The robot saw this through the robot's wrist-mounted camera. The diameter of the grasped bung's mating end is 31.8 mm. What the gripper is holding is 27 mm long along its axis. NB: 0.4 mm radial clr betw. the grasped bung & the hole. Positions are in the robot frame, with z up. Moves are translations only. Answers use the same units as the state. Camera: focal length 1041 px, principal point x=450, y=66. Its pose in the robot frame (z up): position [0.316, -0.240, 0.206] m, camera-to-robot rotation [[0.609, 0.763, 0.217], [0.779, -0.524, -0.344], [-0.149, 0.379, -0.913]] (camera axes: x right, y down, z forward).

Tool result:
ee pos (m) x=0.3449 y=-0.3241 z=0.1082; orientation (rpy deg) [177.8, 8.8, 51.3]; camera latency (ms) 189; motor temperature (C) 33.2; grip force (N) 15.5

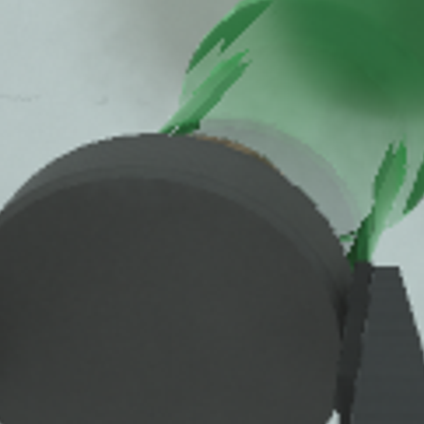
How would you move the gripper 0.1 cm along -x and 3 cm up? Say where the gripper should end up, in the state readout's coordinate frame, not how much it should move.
x=0.3439 y=-0.3241 z=0.1382
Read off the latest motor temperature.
33.2 C
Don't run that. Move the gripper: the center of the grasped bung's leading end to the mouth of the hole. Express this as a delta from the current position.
x=0.0041 y=0.0025 z=-0.0024
